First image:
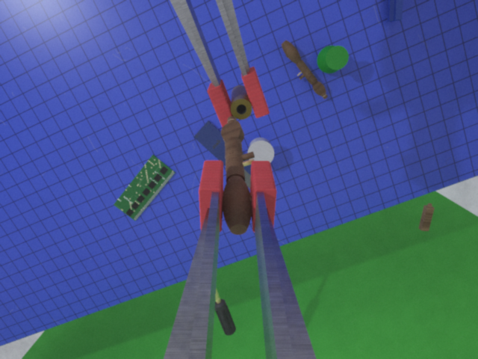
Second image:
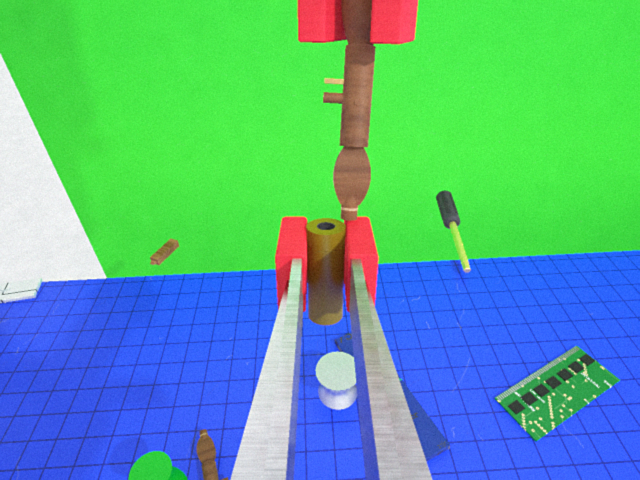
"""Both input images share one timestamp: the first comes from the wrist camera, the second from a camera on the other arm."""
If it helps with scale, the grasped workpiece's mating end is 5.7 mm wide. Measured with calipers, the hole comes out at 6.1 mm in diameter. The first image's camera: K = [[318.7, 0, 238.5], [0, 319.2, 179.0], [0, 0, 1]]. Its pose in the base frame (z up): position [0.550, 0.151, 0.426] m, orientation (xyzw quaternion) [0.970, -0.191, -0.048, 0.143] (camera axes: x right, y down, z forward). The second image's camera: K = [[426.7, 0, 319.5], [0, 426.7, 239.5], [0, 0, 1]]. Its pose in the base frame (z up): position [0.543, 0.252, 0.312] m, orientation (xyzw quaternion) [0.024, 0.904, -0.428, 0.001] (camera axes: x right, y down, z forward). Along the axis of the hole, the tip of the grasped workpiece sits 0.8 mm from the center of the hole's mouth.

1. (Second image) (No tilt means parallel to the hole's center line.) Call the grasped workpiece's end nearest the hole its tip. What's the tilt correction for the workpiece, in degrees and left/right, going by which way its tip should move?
2° right

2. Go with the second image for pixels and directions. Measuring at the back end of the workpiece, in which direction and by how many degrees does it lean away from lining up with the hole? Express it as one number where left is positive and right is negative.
-2°

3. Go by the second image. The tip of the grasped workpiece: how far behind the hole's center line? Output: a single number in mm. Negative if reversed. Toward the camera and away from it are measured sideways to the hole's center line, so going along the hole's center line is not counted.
4.2

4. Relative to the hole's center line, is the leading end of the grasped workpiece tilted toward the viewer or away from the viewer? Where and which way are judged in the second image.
toward

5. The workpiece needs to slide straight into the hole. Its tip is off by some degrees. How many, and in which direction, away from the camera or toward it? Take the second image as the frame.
15 degrees, toward the camera.
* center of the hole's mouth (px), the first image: [241, 109]
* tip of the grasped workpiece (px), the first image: [231, 119]
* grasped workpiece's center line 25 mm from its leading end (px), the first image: [233, 144]
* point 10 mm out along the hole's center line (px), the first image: [241, 114]
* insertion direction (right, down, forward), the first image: [-0.01, -0.48, 0.87]
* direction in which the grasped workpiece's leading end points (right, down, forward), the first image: [-0.05, -0.69, 0.72]
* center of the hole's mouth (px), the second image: [326, 226]
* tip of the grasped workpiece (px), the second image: [348, 219]
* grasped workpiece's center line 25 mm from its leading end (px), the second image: [353, 145]
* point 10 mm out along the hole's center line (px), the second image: [326, 198]
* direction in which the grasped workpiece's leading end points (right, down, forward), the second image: [-0.05, 0.97, 0.22]
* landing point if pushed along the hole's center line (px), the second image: [348, 221]
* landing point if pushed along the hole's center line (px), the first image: [231, 119]
